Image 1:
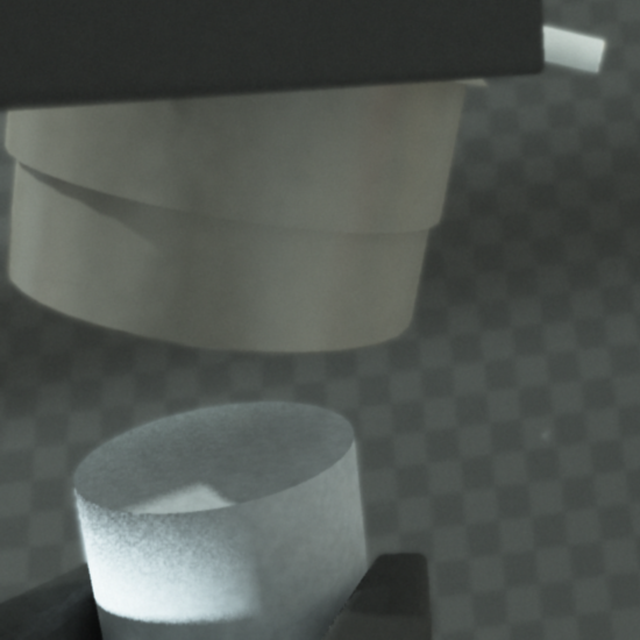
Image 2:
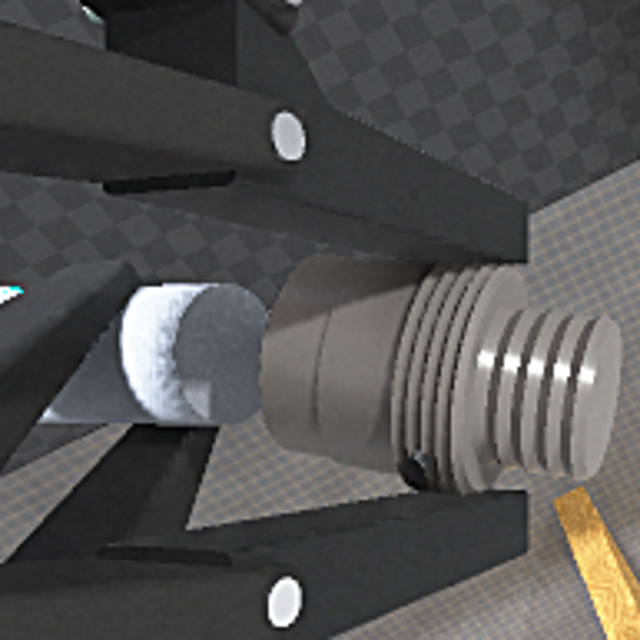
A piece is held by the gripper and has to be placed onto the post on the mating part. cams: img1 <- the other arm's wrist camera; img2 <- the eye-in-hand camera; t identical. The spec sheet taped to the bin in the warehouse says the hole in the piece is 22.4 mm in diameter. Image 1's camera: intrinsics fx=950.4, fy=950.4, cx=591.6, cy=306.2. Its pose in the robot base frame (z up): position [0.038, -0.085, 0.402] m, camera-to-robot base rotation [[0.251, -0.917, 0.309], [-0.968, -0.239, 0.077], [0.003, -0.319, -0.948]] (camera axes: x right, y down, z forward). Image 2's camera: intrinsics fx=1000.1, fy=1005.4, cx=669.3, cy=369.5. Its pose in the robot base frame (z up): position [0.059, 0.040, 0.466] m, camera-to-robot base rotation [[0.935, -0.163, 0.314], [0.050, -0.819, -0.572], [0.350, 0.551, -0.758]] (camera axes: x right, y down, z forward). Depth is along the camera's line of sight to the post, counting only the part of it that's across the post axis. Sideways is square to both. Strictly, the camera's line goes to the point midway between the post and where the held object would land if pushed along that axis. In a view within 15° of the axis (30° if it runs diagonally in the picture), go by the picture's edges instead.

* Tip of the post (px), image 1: (220, 450)
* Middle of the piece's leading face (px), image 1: (224, 289)
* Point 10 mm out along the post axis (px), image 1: (203, 337)
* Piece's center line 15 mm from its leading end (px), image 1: (250, 107)
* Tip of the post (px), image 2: (229, 354)
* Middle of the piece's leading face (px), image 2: (311, 353)
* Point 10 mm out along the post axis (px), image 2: (282, 353)
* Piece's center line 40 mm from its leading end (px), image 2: (563, 393)
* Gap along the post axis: 13.5 mm
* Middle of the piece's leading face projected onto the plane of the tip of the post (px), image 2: (240, 354)
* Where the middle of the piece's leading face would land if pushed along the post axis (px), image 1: (245, 441)
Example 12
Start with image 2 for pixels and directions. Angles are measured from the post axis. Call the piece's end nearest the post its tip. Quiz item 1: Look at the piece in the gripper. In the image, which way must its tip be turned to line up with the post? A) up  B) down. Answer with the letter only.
B
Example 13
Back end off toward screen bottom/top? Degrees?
Toward screen bottom, 9°
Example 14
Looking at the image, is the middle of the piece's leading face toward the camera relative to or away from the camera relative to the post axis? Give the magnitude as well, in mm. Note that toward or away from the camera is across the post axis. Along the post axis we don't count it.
Away, 2.3 mm
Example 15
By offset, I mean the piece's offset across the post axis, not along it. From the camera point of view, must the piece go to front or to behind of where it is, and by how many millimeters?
To front, 2.3 mm
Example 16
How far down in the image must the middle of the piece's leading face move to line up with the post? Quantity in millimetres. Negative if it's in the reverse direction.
-0.1
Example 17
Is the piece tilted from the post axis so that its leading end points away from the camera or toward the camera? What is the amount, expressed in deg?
Toward, 11°
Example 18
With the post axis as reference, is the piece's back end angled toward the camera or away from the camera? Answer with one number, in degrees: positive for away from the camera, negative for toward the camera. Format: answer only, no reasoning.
11
